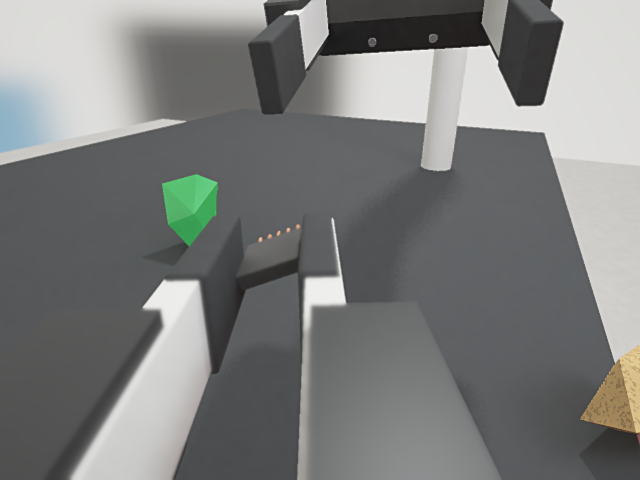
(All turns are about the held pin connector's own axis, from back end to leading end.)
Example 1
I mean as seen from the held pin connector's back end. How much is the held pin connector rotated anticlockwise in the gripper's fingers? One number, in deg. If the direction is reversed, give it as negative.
19
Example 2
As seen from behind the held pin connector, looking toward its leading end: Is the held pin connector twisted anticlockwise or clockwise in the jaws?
Anticlockwise
